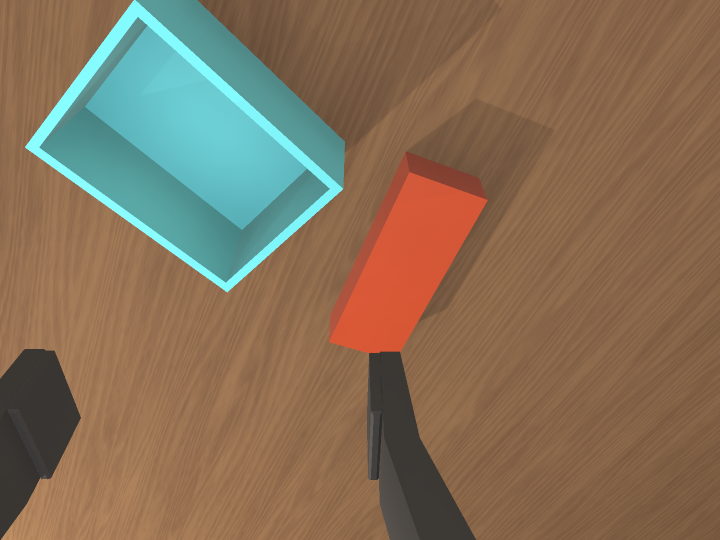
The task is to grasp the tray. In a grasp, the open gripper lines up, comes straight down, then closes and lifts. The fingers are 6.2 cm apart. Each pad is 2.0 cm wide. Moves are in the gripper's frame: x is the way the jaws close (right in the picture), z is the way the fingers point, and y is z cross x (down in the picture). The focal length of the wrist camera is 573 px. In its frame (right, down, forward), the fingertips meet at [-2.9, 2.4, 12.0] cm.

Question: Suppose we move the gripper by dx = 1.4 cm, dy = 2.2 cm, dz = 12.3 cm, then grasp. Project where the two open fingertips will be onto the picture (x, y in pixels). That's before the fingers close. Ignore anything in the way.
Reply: [241, 199] and [393, 201]

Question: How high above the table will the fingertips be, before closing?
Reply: 6.1 cm

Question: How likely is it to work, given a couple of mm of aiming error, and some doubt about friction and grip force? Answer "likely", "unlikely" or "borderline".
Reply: unlikely
